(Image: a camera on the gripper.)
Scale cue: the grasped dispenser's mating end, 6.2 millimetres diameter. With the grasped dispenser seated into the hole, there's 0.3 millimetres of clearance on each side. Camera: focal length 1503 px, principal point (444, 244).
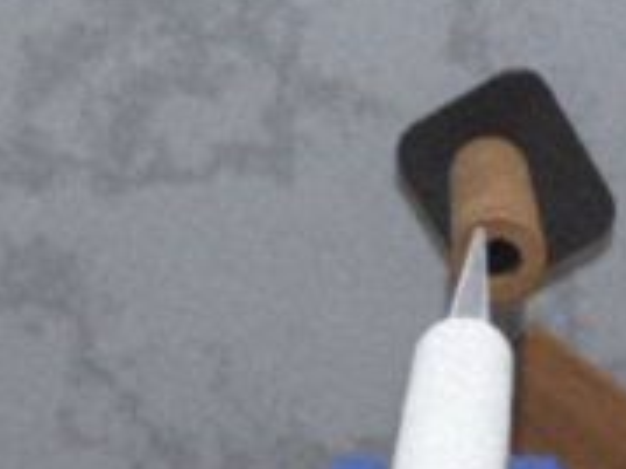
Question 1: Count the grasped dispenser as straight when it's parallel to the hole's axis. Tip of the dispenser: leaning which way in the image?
Right
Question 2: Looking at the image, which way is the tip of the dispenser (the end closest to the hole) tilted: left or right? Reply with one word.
right
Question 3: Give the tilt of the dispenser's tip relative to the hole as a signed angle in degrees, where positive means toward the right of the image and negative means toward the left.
+4°
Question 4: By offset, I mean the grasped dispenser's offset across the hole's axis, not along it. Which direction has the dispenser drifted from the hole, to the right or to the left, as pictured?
It has drifted to the left.
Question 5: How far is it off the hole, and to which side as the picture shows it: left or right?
2.3 mm to the left
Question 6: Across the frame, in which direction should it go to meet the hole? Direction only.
right
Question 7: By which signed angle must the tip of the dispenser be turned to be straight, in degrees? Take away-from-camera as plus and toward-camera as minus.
+2°
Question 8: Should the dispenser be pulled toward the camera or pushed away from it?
pushed
